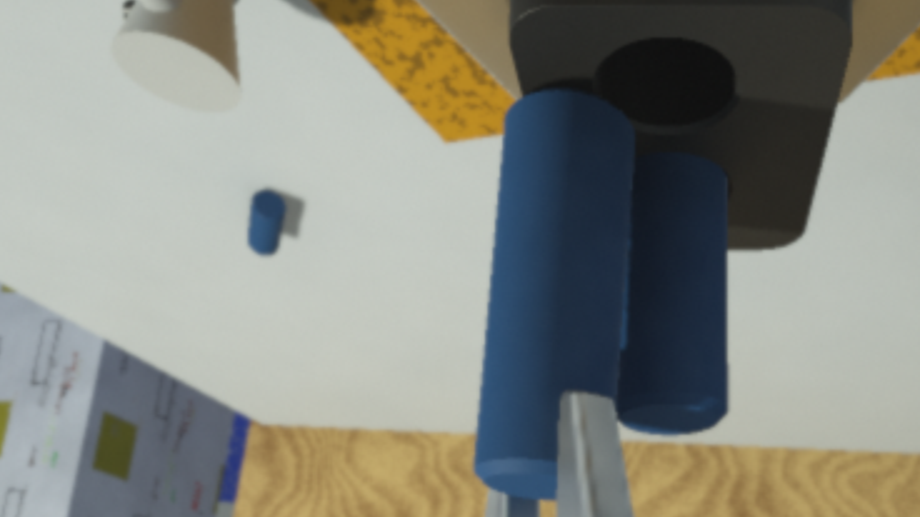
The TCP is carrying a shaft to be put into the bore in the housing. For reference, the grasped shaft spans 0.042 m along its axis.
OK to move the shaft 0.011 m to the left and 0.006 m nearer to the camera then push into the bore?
No. That move goes the wrong way. Swing the shaft's tail end 3.6° to the right, pivoting on its leading end. Move the shaft 0.011 m to the right and 0.006 m nearer to the camera. Then slide it straight in.
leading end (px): (571, 122)
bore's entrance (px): (667, 89)
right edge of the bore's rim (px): (735, 92)
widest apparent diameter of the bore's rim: 138 px
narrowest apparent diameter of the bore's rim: 90 px
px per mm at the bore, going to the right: 9.2
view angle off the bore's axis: 54.9°
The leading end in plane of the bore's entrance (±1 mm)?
yes
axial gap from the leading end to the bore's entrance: 0.001 m
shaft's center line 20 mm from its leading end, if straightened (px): (568, 290)
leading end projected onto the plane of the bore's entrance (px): (571, 118)
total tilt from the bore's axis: 3.6°
